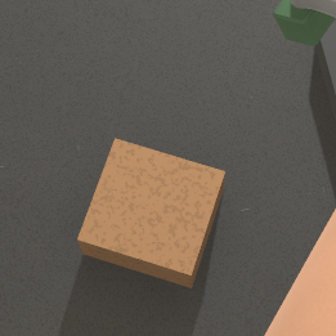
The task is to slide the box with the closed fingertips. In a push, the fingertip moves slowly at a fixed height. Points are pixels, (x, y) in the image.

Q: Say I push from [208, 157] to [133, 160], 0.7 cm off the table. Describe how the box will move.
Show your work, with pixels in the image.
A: In the image, it goes mostly left.
The center of mass is at [153, 213]. Projected to the push's height, it's at [154, 218].
The push's line passes above the center of mass.
Pushing left, above the center of mass, turns it counterclockwise.
Answer: It slides, and turns counterclockwise by about 15° (seen from above).
